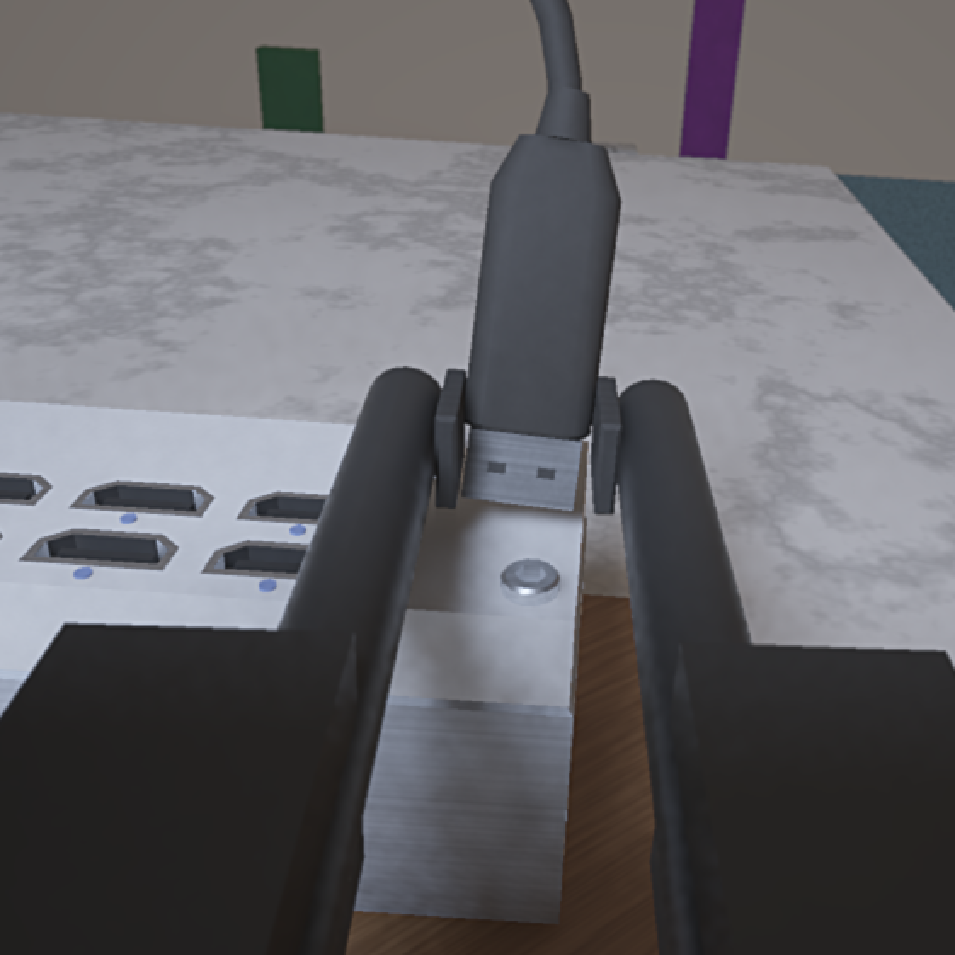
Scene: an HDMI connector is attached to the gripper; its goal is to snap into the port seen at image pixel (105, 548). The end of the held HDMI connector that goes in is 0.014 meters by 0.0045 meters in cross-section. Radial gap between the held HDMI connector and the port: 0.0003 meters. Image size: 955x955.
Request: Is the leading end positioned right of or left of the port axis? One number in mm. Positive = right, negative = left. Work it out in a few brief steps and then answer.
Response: Leading end at (517, 501), port at (105, 548)
Gap along the axis ≈ 4.2 mm
Pushed straight in, it lands at (516, 529)
Its miss has a component of 410.9 px right
Scale that way ≈ 8.42 px/mm
Offset = 410.9 / 8.42 = 48.8 mm
Answer: 48.8
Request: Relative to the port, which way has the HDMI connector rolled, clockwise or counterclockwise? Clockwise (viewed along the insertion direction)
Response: counterclockwise
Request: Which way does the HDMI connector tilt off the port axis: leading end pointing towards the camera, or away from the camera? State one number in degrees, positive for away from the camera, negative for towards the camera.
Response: -19
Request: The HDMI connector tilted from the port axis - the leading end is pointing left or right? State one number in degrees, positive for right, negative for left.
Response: -10
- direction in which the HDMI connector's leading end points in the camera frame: [-0.13, 0.99, 0.10]
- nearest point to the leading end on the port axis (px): (99, 518)
